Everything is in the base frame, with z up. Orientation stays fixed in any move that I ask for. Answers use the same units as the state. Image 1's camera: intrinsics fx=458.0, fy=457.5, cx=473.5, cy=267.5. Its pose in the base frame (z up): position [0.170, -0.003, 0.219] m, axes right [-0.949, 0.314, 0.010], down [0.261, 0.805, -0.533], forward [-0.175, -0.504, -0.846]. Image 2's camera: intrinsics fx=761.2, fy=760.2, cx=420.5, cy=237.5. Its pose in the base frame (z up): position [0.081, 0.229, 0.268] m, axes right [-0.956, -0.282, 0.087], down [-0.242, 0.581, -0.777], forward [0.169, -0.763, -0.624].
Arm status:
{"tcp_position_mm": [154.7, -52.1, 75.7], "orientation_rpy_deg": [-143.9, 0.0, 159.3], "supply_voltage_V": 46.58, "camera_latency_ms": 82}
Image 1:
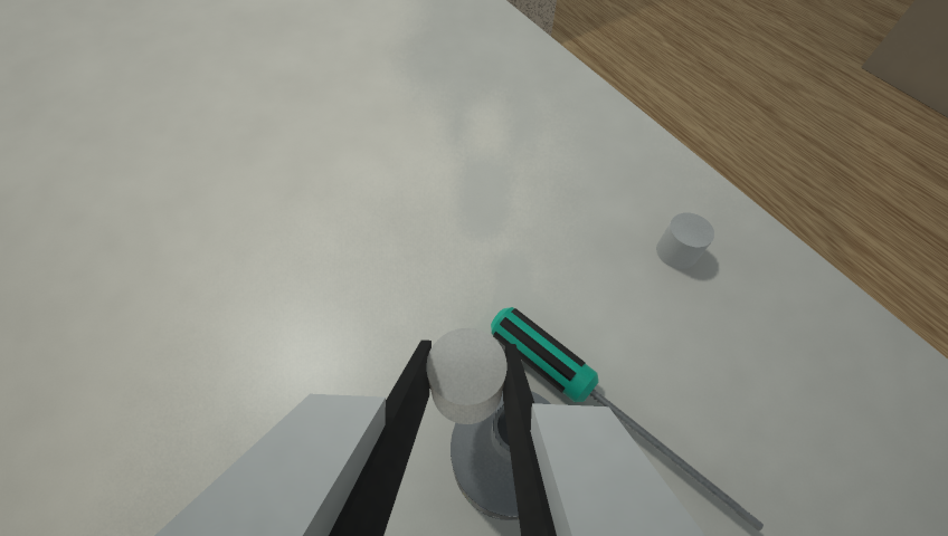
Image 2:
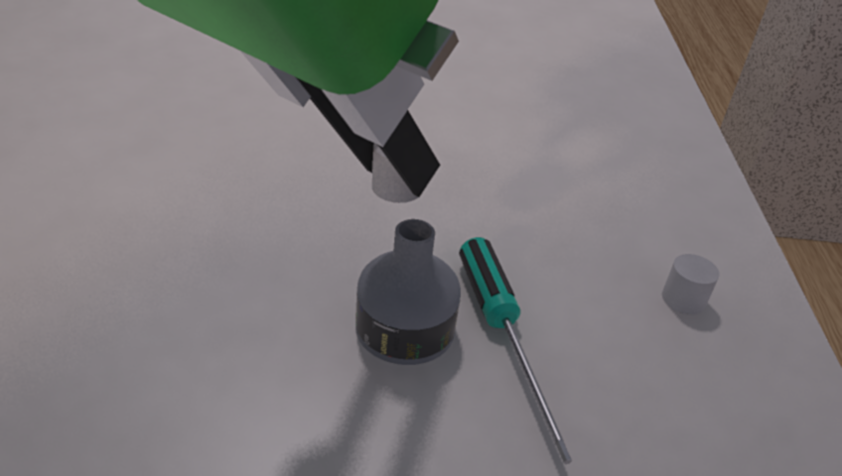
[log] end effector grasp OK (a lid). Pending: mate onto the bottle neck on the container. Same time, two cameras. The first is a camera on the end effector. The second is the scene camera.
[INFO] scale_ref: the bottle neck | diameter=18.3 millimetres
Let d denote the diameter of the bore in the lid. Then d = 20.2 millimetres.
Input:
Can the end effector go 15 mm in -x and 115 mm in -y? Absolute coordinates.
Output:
[139.7, -167.1, 75.7]
